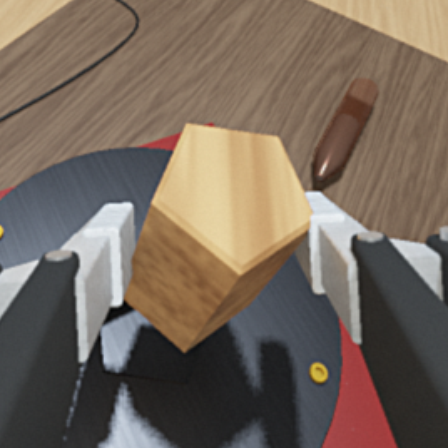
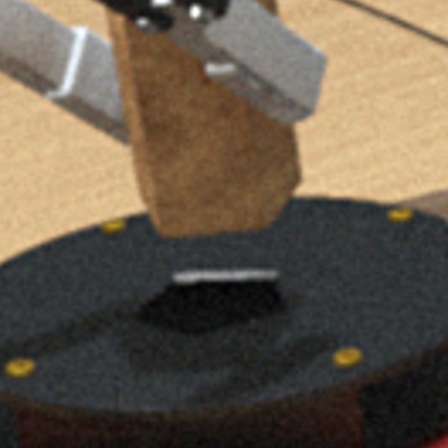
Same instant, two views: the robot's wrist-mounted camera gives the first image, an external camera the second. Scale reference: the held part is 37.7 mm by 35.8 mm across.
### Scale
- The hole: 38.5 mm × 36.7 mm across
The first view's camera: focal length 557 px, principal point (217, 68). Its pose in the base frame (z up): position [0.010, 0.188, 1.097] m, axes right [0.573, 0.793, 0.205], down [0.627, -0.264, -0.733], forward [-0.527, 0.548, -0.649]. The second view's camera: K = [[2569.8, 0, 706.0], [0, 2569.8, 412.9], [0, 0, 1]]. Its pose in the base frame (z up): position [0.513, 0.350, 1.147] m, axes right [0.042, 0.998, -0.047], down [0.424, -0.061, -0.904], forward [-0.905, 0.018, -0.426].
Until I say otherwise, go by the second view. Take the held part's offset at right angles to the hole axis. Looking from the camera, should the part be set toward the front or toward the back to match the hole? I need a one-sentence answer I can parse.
It should be set toward the back.

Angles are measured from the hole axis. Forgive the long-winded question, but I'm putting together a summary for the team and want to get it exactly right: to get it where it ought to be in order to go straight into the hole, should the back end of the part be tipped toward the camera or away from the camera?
Away

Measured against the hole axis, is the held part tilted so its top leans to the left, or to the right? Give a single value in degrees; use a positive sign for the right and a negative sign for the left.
-2
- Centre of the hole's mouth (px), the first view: (153, 320)
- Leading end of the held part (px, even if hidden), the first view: (185, 280)
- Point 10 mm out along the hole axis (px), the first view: (158, 305)
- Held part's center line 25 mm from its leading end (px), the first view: (206, 242)
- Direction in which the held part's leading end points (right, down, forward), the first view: [-0.26, 0.66, 0.71]
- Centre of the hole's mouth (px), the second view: (211, 300)
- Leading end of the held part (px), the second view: (220, 204)
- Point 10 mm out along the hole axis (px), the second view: (205, 260)
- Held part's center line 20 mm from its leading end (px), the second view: (206, 124)
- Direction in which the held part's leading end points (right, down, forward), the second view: [0.05, 0.85, 0.52]
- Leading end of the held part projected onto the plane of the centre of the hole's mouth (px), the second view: (233, 303)
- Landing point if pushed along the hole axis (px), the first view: (172, 317)
